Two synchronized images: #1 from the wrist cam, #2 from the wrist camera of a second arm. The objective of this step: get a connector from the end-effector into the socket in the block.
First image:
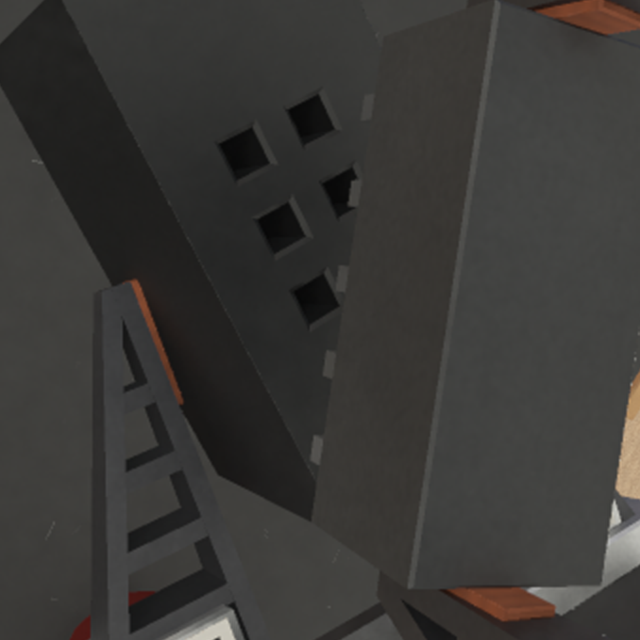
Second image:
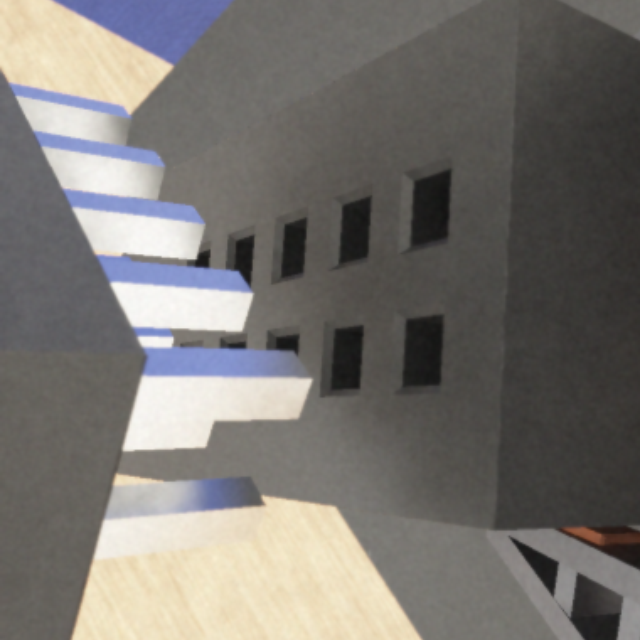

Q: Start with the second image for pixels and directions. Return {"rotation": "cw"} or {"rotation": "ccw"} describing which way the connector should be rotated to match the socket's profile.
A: {"rotation": "ccw"}

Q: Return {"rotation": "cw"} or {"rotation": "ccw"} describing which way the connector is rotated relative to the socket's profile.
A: {"rotation": "cw"}

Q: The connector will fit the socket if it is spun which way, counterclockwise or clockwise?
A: counterclockwise

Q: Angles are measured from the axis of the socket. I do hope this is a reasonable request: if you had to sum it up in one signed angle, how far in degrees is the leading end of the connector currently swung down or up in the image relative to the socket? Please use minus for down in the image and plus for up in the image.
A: +4°

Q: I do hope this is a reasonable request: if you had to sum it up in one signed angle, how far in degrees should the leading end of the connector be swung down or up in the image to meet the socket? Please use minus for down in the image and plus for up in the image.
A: -4°
